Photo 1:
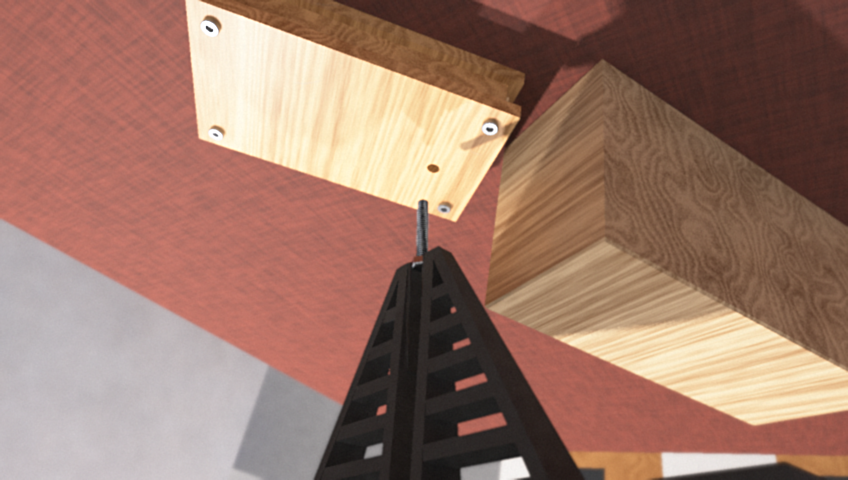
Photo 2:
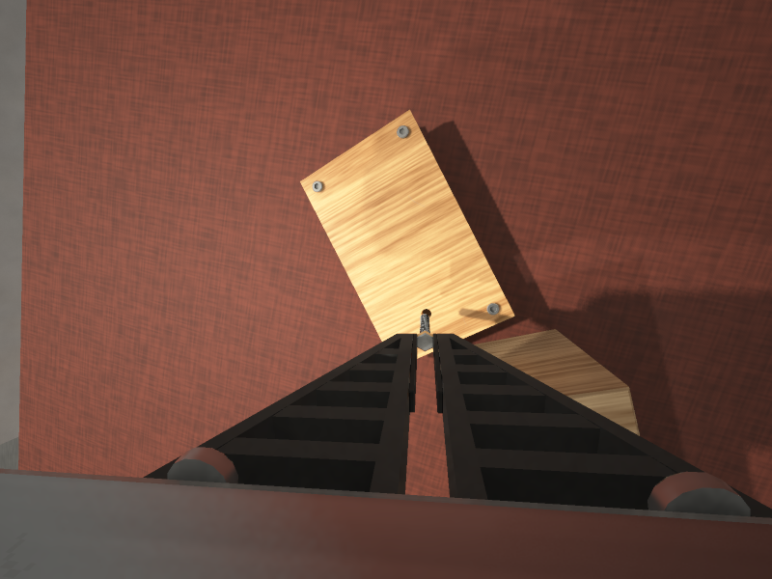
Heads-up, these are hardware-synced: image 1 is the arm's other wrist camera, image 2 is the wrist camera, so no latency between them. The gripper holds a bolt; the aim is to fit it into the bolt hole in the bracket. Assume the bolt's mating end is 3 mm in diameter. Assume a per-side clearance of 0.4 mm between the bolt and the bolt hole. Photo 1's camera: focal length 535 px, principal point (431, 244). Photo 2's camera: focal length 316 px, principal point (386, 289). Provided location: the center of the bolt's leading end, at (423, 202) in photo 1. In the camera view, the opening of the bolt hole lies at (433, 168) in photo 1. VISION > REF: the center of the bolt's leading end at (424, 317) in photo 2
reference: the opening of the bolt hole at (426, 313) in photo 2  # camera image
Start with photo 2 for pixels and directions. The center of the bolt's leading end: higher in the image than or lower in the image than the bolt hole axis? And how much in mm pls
higher, 1.4 mm

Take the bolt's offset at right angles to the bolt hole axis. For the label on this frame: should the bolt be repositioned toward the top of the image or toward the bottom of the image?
Bottom

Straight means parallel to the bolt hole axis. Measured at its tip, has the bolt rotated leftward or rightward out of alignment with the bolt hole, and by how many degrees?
Leftward, 6°

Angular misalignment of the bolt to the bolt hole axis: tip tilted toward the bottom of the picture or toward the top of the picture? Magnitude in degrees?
up, 7°

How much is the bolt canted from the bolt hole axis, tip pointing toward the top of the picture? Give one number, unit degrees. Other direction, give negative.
7
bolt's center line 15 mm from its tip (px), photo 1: (422, 250)
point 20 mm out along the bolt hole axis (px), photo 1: (420, 225)
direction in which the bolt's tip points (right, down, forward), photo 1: [0.01, -0.84, 0.54]
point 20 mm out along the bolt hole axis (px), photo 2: (420, 326)
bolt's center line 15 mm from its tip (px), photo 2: (425, 335)
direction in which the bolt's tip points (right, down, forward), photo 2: [0.11, -0.24, 0.96]
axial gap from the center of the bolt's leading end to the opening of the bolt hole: 13.5 mm
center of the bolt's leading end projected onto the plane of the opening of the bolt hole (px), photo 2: (428, 310)
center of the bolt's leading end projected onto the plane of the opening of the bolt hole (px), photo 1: (431, 164)

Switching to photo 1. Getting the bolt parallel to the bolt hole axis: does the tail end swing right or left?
left

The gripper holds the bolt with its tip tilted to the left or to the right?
The tip is tilted to the left.

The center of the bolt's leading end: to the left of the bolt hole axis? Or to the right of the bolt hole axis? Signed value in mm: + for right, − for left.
-0.7
